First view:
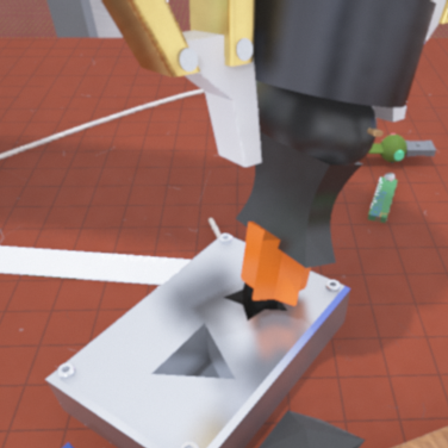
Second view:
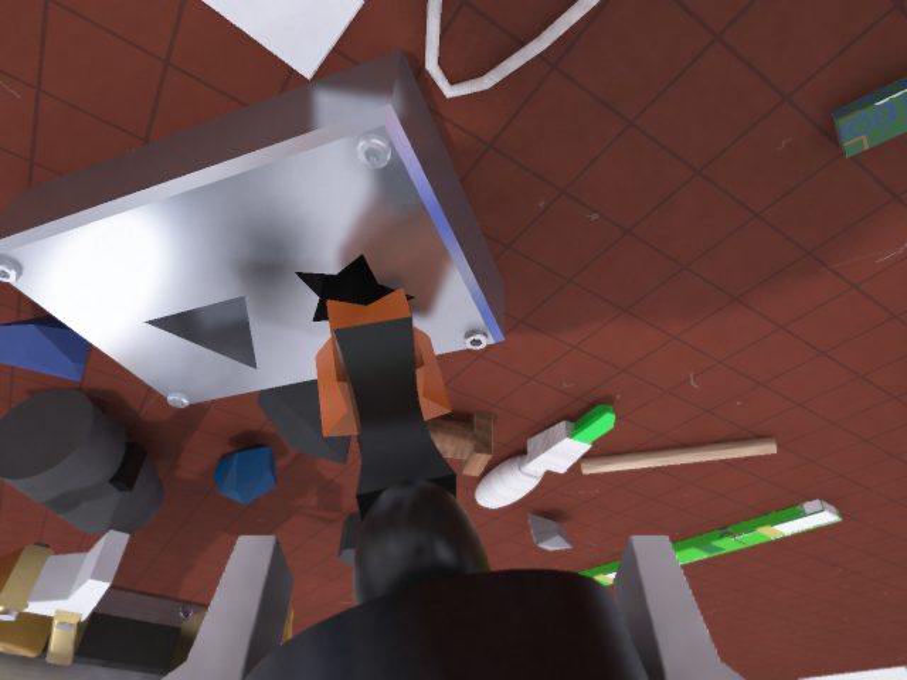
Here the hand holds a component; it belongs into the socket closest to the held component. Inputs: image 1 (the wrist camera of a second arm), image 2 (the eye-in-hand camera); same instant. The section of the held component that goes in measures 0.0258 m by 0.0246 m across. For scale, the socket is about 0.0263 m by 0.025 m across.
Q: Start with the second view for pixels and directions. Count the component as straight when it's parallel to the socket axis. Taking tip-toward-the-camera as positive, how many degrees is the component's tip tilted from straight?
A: -10 degrees

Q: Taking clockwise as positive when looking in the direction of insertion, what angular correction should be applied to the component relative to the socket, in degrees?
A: -21°

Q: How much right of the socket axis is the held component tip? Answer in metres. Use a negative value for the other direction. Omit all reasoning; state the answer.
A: +0.005

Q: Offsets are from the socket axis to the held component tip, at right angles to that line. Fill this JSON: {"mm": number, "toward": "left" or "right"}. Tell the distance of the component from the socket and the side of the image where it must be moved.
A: {"mm": 5, "toward": "left"}

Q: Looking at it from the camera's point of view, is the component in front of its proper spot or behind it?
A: behind

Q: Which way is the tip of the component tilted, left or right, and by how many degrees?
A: Left, 14 degrees

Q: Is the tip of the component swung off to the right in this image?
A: No.
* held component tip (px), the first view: (273, 289)
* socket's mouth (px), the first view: (258, 296)
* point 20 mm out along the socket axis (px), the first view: (257, 255)
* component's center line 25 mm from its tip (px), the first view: (285, 226)
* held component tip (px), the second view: (370, 329)
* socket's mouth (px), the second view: (353, 297)
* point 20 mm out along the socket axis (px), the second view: (339, 371)
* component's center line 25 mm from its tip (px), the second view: (388, 418)
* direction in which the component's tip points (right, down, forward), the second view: [-0.23, -0.69, 0.69]
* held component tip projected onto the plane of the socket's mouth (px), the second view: (373, 312)
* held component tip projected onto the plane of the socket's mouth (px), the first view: (273, 299)

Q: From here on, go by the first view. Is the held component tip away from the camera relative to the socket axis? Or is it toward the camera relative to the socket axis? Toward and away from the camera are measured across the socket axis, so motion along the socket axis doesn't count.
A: toward
